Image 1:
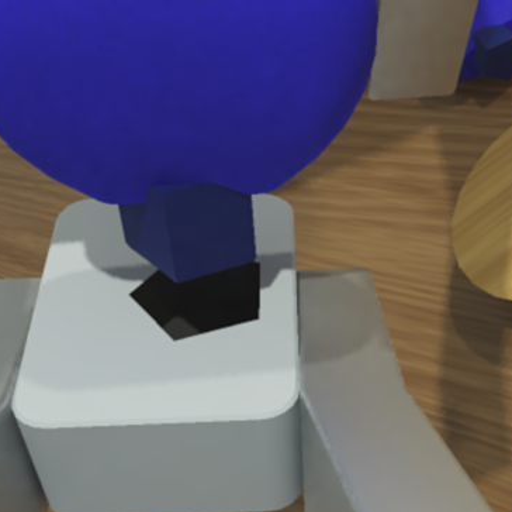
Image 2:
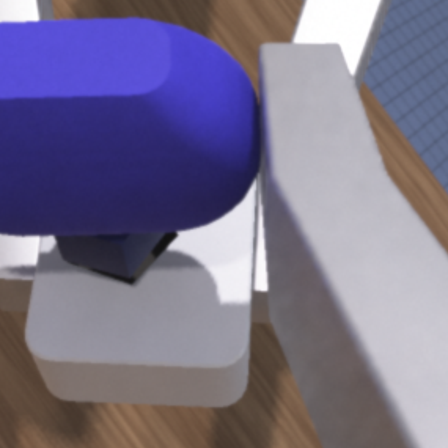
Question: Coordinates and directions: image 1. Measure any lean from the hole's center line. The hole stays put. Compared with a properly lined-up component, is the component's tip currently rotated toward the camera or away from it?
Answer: The tip is rotated 3° toward the camera.

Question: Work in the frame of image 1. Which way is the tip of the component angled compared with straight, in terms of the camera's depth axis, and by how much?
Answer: Toward the camera, 3°

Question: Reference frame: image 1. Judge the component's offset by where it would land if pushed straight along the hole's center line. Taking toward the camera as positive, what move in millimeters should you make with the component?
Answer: 2.4 mm

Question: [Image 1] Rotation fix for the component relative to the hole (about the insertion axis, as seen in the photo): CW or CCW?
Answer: CW
